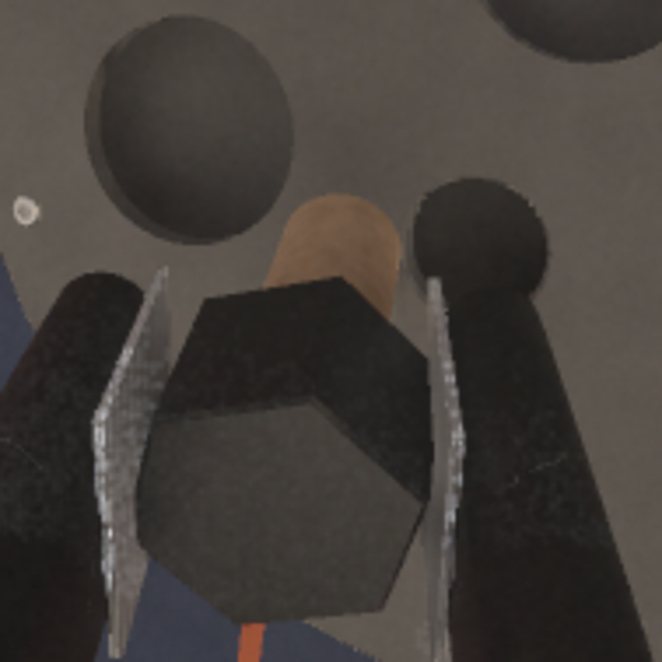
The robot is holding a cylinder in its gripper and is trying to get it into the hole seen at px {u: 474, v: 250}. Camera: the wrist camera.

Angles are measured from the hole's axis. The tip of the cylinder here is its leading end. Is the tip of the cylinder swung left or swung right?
It's swung left.
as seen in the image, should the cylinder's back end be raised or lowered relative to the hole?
it should be raised.
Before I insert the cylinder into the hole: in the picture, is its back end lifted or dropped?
Dropped
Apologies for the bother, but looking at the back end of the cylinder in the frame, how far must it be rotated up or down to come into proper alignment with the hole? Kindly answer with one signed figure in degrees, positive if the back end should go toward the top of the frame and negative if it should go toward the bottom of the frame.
+12°
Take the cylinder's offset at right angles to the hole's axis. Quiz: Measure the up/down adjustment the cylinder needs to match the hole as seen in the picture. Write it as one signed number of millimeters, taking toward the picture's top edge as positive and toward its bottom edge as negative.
-2.2 mm
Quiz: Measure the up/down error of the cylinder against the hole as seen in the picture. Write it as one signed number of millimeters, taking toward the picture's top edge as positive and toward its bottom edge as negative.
+2.2 mm
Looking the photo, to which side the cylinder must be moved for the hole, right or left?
Right
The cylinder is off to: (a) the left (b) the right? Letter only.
a
